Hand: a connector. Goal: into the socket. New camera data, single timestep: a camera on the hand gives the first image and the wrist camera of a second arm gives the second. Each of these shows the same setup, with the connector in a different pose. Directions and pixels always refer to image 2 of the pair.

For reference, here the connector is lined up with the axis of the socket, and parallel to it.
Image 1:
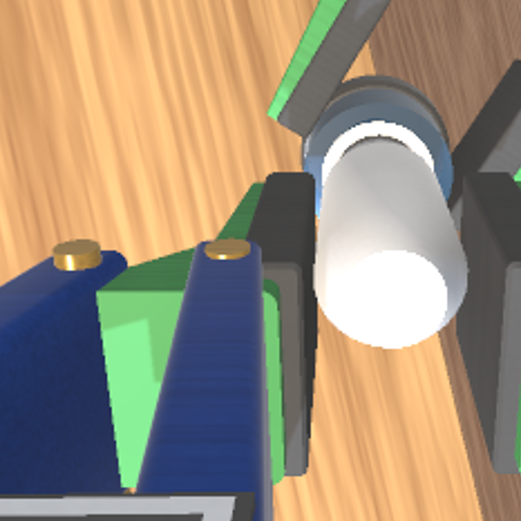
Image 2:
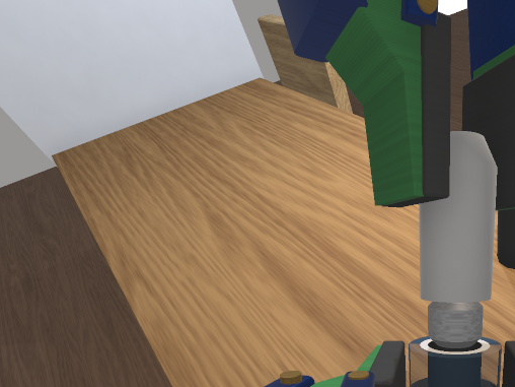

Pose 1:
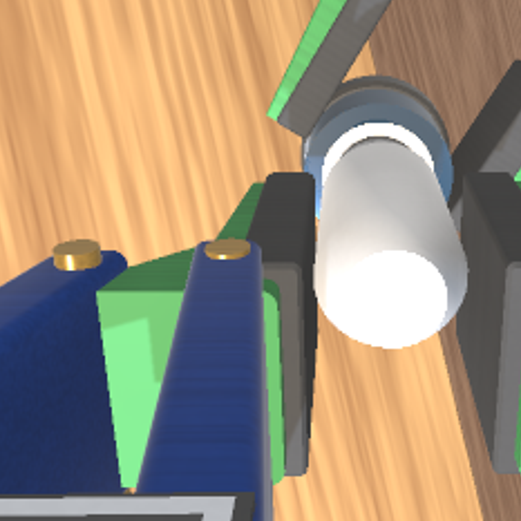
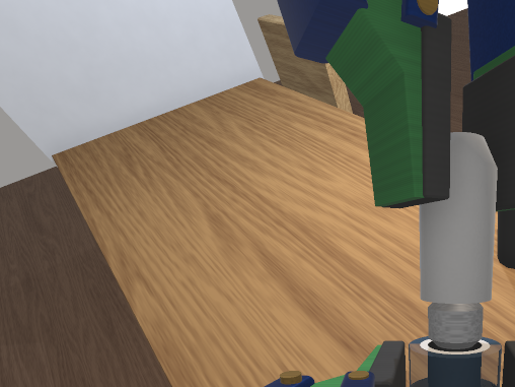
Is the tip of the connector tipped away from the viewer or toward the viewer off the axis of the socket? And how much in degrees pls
away, 0.1 degrees
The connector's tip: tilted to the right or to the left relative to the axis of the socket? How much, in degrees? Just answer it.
0.0 degrees
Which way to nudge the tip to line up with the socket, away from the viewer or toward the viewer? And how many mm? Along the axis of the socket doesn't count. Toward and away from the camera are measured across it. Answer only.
0 mm
